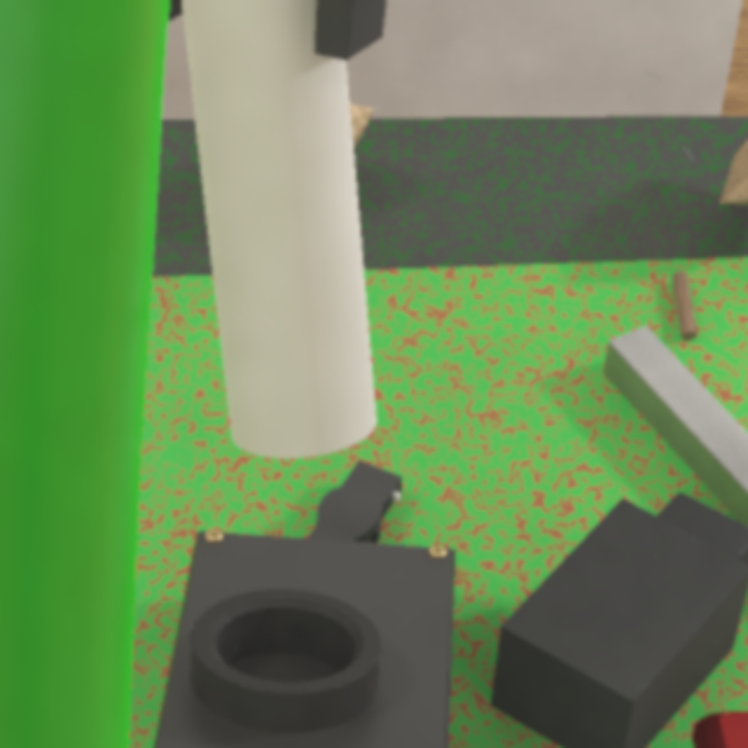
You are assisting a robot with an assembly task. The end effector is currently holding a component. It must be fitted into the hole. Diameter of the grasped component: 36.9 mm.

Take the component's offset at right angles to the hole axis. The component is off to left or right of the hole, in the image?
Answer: Right

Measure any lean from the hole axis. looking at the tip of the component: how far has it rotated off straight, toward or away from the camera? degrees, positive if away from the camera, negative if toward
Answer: -5°

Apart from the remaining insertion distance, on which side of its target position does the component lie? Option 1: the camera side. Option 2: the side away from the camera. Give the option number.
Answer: 2

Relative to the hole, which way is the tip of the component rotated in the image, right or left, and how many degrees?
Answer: Right, 8 degrees

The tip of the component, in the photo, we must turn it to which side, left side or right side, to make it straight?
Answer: left

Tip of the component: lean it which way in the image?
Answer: Left
